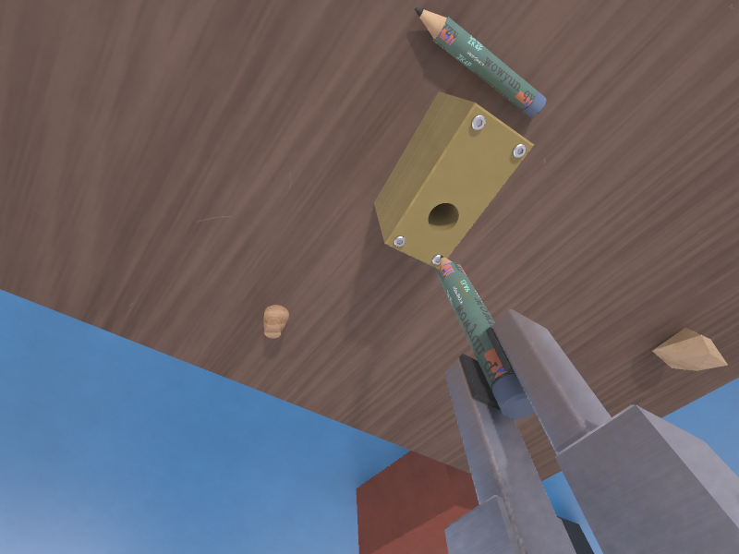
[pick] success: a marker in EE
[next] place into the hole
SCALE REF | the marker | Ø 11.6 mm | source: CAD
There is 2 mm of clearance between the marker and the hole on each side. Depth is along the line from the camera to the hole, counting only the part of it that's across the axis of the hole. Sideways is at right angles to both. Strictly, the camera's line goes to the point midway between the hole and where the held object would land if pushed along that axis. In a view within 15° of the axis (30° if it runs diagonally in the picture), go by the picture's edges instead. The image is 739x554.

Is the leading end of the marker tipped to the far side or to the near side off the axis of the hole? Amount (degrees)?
0°

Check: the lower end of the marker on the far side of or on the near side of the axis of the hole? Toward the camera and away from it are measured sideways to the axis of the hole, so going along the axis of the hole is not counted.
Far side

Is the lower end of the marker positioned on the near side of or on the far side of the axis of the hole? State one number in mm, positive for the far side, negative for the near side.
13.8

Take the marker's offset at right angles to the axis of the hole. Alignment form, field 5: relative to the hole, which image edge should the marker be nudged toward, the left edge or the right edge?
Right edge

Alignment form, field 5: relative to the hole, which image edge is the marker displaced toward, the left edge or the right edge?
Left edge

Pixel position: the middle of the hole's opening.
[443, 217]

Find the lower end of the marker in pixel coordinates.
[441, 256]

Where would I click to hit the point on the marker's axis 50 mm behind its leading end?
[476, 321]

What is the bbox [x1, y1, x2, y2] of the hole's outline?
[428, 203, 458, 231]

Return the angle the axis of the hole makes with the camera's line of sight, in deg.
29°

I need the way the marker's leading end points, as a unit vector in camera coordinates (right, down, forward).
[-0.08, -0.55, 0.83]

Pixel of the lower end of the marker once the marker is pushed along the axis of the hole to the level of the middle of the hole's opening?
[437, 248]

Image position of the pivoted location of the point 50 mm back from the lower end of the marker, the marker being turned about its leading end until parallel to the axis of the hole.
[476, 321]
